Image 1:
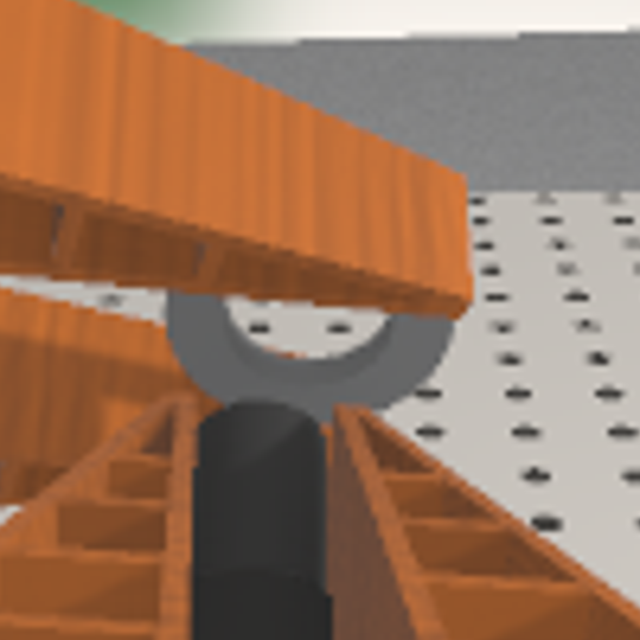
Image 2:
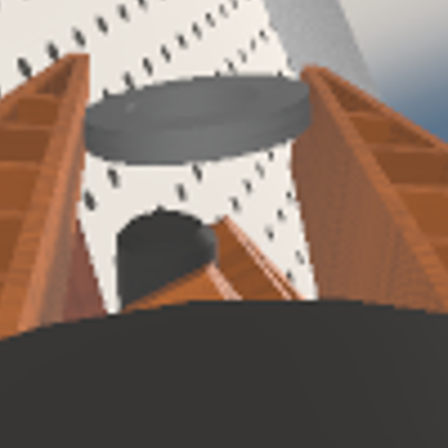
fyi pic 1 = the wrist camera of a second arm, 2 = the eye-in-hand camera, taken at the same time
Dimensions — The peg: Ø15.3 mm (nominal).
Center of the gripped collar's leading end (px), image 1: (307, 323)
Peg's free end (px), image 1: (259, 430)
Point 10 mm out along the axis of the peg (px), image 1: (261, 364)
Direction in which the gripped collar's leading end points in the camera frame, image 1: [-0.11, 0.79, -0.61]
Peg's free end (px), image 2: (165, 224)
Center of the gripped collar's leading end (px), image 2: (197, 132)
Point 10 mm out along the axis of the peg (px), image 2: (164, 162)
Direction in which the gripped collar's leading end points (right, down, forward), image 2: [0.14, 0.94, 0.32]
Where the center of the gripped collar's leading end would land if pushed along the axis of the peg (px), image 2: (197, 213)
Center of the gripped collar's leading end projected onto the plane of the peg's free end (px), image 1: (306, 410)
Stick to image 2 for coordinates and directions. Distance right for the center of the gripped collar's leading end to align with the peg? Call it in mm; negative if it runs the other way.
-5
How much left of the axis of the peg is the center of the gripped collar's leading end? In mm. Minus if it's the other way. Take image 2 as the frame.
-5
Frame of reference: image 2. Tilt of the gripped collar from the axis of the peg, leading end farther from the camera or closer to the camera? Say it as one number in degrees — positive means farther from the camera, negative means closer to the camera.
-3
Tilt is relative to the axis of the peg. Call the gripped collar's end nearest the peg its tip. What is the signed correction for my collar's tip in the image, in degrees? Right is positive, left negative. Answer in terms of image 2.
-6°
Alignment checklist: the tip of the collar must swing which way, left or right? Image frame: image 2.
left
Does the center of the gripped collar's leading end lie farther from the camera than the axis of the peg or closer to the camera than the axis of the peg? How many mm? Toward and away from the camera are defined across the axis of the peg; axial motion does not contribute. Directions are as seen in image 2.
4 mm farther
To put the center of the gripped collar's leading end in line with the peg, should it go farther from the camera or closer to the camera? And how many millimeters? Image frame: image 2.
4 mm closer
